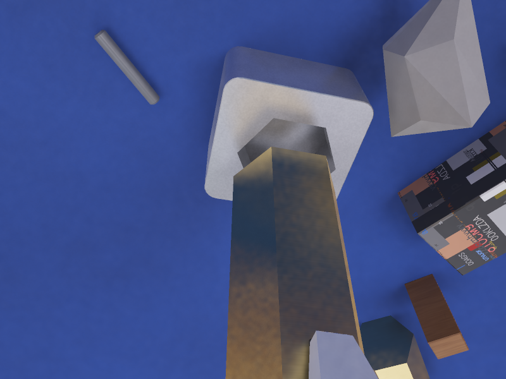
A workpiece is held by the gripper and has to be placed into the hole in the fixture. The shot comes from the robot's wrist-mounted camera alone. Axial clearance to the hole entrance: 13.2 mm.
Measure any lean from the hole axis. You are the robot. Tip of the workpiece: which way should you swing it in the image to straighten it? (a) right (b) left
b
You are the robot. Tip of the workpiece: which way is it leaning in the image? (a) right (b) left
a
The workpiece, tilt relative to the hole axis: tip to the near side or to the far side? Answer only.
Near side
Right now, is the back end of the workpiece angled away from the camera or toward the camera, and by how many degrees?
Away from the camera, 9 degrees
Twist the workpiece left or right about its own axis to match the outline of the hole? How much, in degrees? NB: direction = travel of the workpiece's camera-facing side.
0°
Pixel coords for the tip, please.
(285, 184)
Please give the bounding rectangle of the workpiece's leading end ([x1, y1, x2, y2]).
[235, 147, 334, 214]
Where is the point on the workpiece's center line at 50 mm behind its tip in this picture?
(294, 300)
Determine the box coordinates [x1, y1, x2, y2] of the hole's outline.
[239, 119, 334, 197]
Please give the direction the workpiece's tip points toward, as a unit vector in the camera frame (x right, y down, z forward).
[0.00, -0.74, 0.67]
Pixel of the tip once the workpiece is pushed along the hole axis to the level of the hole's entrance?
(282, 165)
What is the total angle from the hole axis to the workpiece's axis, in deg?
10°
